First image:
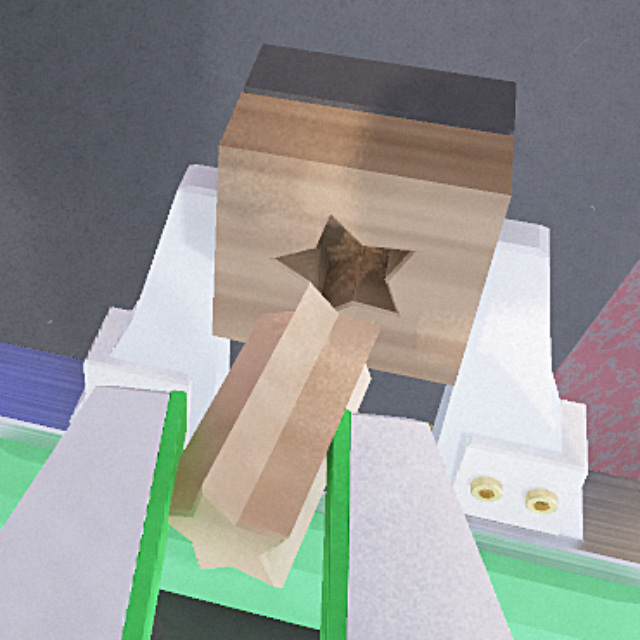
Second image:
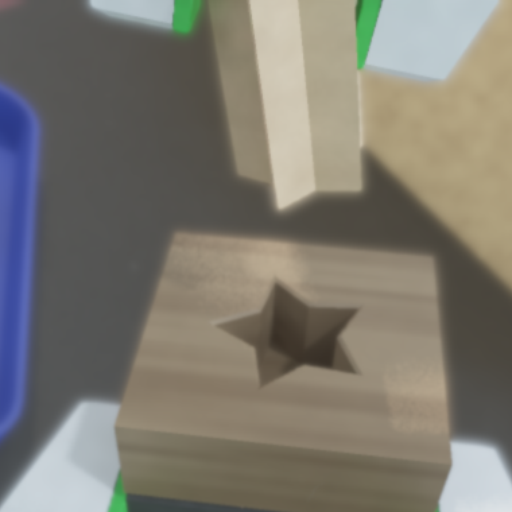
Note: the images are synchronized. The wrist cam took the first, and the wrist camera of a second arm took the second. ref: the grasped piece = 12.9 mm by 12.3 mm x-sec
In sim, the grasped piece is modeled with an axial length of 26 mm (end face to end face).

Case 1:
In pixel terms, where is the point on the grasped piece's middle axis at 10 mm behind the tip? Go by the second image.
x=296, y=77
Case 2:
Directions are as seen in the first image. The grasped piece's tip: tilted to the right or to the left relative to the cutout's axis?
right
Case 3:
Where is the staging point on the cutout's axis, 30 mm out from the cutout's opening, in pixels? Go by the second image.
x=319, y=57
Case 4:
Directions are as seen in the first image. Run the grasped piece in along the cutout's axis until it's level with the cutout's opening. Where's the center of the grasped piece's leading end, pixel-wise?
x=348, y=235
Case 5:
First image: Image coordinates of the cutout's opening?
x=344, y=273
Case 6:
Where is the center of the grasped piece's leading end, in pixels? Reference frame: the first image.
x=325, y=332
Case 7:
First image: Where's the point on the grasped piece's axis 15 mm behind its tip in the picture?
x=271, y=441
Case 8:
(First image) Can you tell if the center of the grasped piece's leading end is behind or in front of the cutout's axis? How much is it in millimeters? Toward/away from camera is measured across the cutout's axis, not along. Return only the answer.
in front, 6 mm
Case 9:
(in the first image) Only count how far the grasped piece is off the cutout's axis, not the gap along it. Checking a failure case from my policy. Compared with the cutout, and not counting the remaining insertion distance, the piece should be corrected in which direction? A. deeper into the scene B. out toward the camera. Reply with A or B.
A
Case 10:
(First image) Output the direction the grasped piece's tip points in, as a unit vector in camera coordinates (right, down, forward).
[0.41, -0.61, 0.68]
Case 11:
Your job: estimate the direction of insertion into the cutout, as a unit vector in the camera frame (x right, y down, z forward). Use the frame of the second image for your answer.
[-0.02, 0.71, 0.70]
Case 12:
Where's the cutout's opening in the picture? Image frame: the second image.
x=293, y=330
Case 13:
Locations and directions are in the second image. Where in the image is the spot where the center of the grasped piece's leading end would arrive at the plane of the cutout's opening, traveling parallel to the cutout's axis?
x=294, y=294
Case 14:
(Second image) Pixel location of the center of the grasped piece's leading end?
x=306, y=174
